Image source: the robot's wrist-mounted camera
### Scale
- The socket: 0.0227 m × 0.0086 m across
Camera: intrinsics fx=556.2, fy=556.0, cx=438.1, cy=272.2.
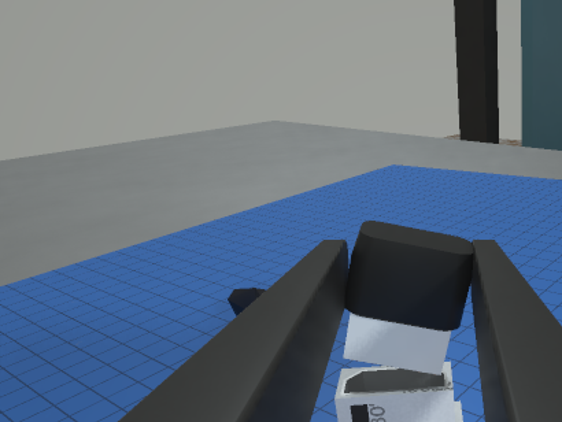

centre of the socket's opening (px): [395, 379]
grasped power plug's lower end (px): [393, 358]
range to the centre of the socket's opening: 13.1 cm
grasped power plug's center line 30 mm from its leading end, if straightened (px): [380, 235]
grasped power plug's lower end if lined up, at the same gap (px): [393, 363]
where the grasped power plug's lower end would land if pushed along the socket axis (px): [395, 373]
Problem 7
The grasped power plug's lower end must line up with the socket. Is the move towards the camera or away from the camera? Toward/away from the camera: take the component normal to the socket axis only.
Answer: towards
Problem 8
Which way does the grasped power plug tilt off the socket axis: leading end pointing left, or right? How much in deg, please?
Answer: left, 15 deg
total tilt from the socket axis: 15 deg
